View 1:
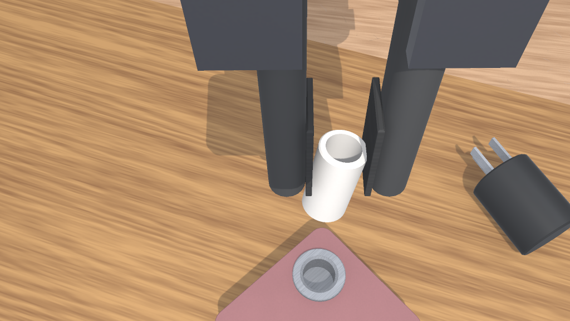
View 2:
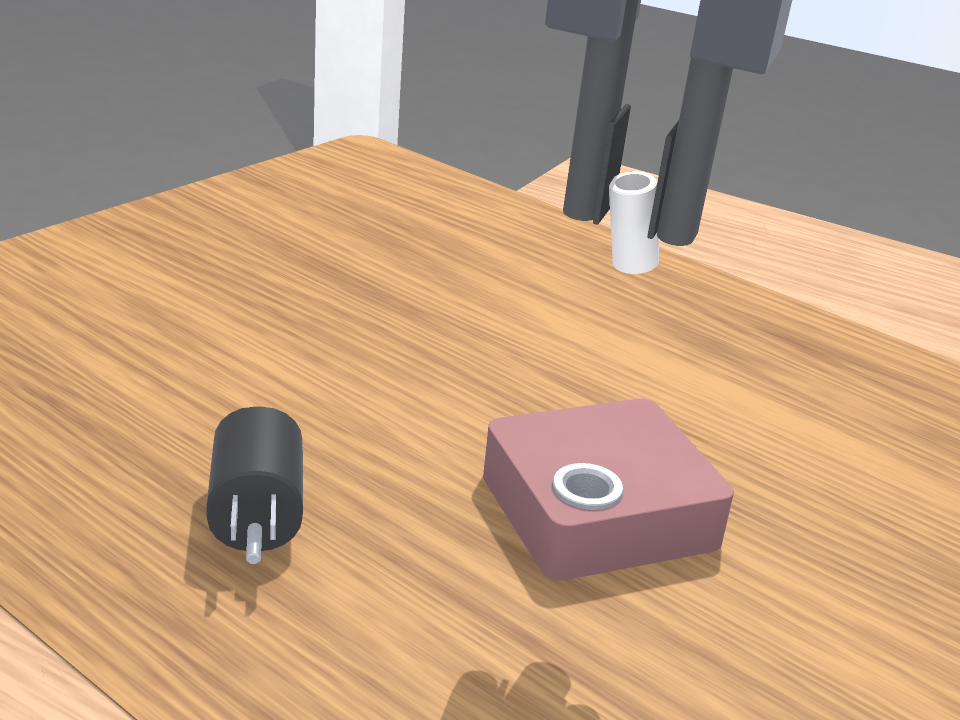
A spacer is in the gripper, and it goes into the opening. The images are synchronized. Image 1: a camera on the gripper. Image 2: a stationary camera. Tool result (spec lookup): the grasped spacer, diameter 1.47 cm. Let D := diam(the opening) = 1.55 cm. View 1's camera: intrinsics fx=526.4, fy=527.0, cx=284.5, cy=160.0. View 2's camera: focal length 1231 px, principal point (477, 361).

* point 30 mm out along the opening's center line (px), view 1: (323, 252)
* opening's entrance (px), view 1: (319, 273)
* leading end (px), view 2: (635, 261)
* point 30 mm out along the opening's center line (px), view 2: (599, 411)
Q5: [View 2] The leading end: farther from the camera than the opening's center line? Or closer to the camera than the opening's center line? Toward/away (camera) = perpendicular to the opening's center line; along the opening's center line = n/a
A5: farther
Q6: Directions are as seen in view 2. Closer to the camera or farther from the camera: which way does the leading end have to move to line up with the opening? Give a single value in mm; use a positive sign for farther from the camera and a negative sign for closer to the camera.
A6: -2.3
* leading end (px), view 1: (324, 203)
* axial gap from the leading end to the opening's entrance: 85.9 mm
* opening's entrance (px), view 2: (588, 483)
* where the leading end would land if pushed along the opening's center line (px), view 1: (312, 280)
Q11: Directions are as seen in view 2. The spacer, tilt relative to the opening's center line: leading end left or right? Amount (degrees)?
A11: 9.8 deg right
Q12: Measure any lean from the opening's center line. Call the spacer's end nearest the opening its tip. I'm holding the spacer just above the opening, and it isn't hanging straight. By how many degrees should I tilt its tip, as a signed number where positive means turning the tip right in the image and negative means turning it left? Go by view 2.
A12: -9.8°
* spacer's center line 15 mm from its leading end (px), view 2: (634, 220)
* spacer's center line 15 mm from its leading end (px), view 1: (333, 175)
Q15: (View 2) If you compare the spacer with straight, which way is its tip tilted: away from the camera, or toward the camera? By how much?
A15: Away from the camera, 7.4 degrees
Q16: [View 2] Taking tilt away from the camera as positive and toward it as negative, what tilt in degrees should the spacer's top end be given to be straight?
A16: +7.4°
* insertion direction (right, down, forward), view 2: [-0.08, 0.86, 0.50]
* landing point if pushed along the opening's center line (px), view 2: (600, 481)
